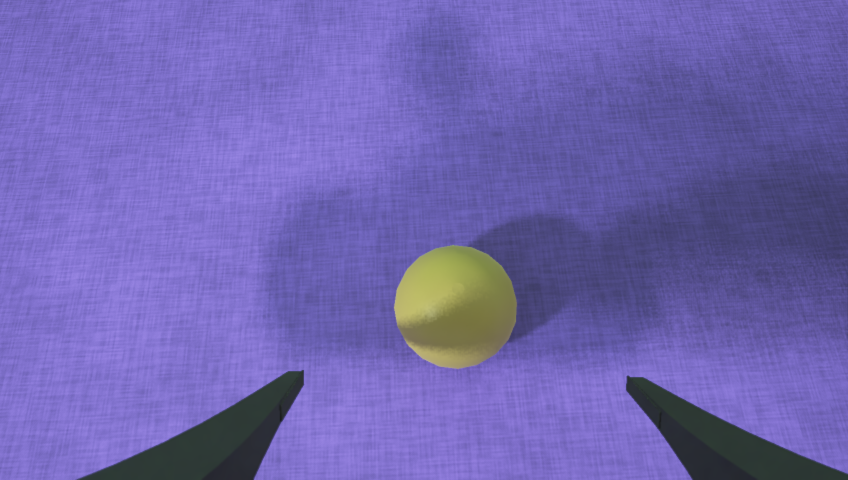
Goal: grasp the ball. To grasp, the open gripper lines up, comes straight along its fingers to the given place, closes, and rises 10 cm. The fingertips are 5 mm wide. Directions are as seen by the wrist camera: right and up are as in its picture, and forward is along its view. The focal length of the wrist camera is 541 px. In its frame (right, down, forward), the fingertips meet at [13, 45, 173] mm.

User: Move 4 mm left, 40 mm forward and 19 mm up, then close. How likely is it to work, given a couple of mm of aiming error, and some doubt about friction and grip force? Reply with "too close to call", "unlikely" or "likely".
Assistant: likely

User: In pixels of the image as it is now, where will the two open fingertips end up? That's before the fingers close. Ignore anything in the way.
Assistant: [316, 304] and [577, 308]
